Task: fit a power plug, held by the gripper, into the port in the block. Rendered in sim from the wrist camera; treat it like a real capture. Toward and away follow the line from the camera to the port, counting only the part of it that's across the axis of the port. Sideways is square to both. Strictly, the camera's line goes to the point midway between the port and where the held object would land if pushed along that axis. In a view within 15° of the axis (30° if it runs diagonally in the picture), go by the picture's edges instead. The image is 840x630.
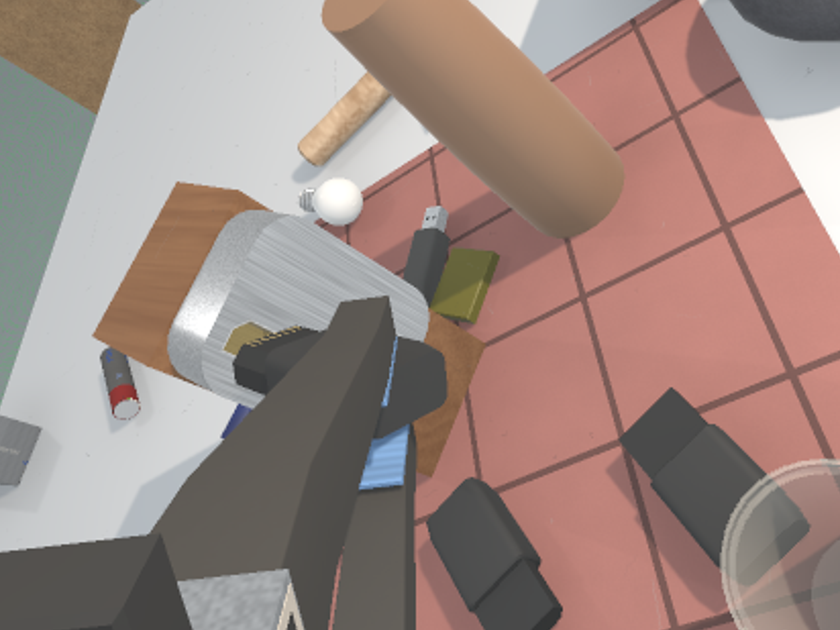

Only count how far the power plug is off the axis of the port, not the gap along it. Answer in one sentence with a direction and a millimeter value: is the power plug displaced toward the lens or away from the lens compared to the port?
It is displaced 5.5 mm toward the lens.

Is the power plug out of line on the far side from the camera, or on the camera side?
On the camera side, 5.5 mm.

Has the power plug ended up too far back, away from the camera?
No

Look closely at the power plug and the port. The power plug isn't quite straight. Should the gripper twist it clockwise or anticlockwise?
clockwise

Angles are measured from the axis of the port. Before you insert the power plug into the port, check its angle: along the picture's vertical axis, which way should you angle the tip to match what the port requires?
Up

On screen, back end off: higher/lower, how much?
Higher, 2.7°

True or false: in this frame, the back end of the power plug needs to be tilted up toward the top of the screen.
False
